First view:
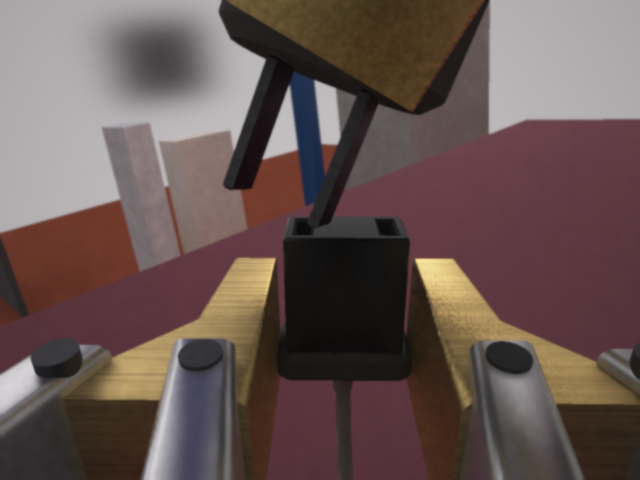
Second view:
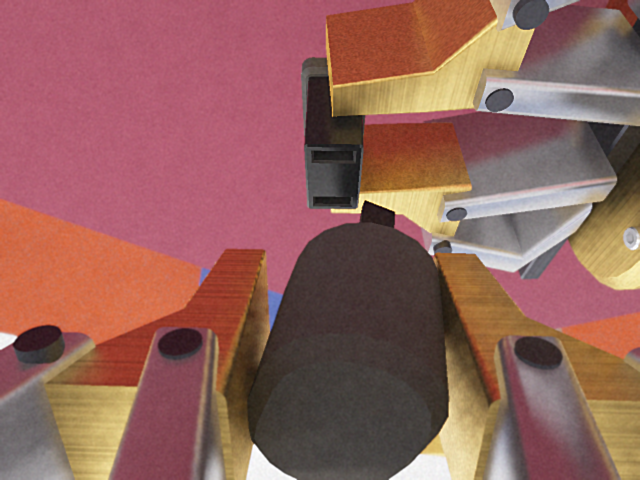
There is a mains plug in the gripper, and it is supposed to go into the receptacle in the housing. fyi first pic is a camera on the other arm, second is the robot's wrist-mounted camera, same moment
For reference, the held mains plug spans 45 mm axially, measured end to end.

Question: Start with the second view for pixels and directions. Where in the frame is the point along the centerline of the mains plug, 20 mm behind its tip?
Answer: x=356, y=298
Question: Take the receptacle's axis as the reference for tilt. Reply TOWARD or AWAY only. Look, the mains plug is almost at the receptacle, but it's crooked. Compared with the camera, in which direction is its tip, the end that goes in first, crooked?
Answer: AWAY
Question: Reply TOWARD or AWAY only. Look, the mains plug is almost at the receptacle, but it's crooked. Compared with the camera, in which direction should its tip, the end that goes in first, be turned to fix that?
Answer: TOWARD
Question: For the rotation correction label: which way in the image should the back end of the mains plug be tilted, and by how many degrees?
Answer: Right, 6°
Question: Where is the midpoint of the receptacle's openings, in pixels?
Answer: x=333, y=180
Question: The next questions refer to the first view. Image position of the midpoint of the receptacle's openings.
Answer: x=345, y=226
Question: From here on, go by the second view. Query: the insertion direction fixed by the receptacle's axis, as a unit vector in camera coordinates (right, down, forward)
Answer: [0.03, -0.82, 0.57]
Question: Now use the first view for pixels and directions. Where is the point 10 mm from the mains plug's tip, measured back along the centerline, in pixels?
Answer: x=302, y=137
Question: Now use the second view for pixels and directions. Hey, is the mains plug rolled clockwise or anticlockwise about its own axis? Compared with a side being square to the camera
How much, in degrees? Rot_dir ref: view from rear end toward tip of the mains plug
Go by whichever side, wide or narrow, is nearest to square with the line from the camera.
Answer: 16° clockwise
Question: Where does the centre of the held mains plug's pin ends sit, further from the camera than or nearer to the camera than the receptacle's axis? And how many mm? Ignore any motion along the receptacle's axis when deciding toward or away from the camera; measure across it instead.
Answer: 10.0 mm further
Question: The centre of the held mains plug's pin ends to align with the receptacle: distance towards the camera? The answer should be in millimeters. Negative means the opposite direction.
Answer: 10.0
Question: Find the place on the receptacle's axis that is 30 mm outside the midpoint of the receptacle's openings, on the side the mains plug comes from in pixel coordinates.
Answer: x=331, y=328
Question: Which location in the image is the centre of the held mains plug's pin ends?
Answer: x=366, y=232
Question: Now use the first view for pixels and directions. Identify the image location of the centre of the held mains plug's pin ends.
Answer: x=276, y=206
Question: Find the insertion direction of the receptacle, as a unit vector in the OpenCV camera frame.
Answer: [0.00, 0.94, 0.35]
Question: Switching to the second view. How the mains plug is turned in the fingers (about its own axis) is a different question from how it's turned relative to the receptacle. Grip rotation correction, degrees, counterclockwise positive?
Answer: +19°
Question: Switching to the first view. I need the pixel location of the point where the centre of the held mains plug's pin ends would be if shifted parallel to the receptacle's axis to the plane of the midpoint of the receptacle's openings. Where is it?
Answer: x=278, y=242
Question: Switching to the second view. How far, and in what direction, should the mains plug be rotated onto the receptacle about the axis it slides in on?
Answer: 18 degrees counterclockwise
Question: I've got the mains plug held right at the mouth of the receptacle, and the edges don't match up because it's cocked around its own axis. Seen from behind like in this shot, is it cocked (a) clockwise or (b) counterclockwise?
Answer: a
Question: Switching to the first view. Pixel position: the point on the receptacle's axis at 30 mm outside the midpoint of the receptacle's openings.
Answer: x=348, y=9
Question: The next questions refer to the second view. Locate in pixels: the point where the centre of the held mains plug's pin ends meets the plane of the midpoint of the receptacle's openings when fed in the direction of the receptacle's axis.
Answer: x=365, y=212
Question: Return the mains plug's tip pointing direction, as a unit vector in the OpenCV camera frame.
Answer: [0.16, -0.55, 0.82]
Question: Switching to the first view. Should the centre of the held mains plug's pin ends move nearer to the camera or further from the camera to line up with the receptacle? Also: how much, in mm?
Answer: 6.4 mm further
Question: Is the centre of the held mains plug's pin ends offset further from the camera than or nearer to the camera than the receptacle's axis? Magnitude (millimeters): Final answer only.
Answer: 6.4 mm nearer
